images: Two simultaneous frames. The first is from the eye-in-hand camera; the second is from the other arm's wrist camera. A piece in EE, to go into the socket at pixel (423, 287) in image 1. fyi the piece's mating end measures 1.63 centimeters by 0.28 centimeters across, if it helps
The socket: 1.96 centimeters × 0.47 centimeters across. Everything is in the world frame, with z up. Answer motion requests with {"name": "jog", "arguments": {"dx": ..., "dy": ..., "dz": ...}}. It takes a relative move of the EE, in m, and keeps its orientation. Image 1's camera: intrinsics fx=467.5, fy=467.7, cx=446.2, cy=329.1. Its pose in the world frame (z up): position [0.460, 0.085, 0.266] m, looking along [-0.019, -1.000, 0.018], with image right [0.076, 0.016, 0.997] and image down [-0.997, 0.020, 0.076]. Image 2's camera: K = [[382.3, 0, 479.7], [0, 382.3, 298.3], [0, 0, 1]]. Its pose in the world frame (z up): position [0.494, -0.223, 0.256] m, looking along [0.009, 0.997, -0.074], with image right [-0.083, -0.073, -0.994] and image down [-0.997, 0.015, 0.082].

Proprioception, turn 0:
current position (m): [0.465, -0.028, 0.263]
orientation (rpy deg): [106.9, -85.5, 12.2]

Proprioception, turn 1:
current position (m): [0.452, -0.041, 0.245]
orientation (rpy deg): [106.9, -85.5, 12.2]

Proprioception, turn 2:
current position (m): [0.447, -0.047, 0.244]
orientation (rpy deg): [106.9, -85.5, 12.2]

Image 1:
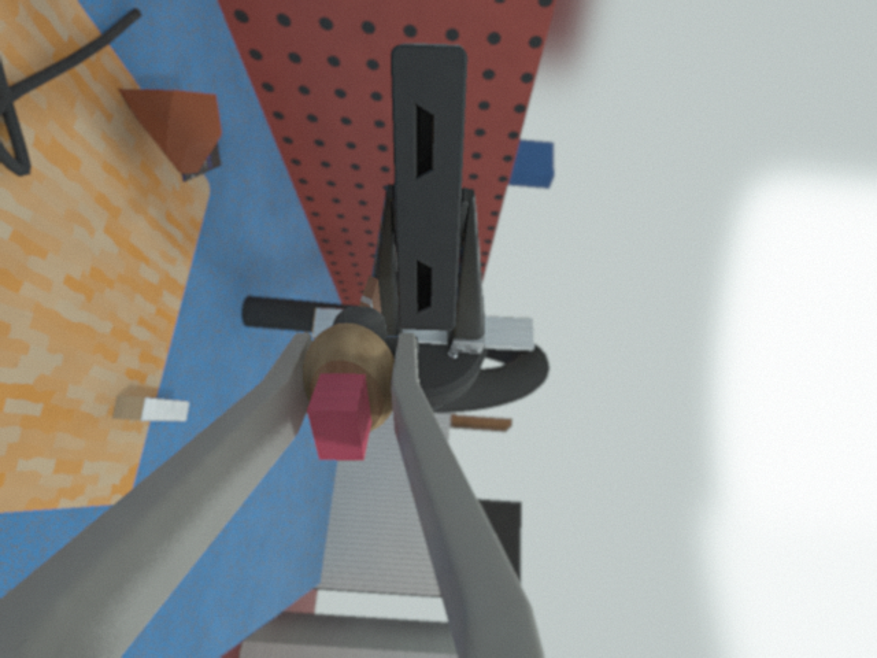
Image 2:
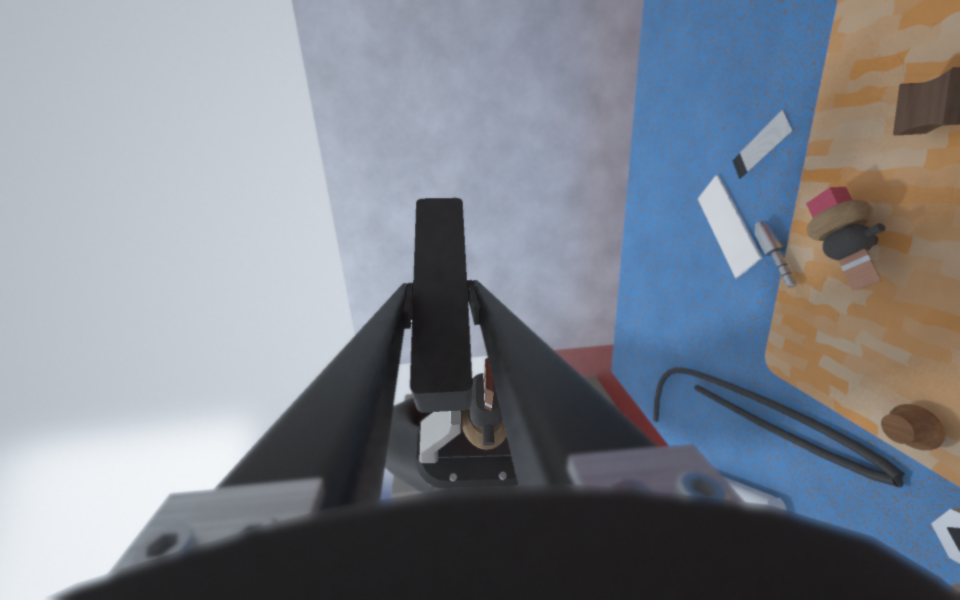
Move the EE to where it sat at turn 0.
{"name": "jog", "arguments": {"dx": 0.018, "dy": 0.019, "dz": 0.019}}
